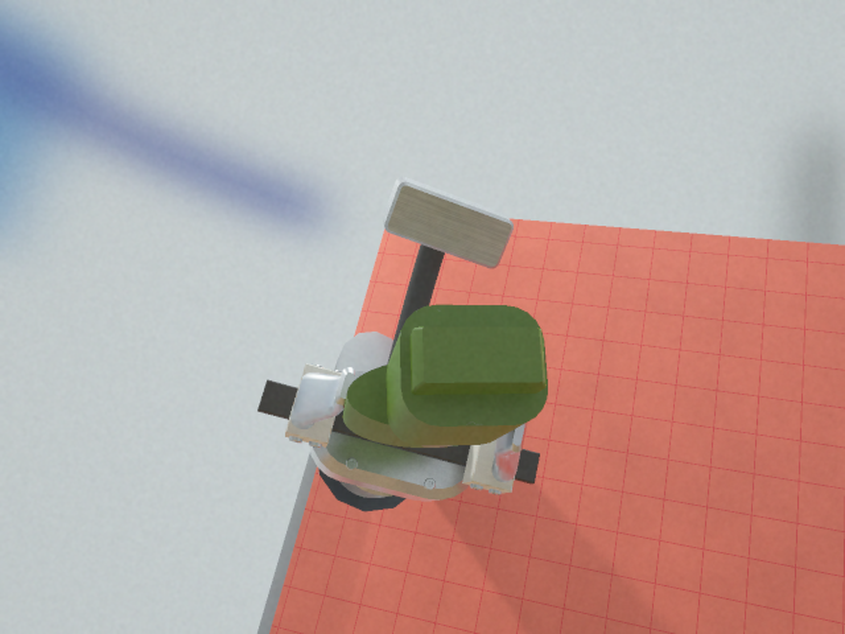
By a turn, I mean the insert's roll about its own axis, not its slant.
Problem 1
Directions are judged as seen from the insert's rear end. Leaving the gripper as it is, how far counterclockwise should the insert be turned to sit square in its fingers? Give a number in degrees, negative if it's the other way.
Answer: 15
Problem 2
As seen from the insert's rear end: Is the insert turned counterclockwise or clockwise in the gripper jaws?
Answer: clockwise
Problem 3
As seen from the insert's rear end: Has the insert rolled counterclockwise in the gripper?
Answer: no
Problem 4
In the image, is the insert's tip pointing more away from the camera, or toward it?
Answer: toward
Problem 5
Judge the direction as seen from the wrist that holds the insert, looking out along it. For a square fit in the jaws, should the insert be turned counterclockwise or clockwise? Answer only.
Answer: counterclockwise
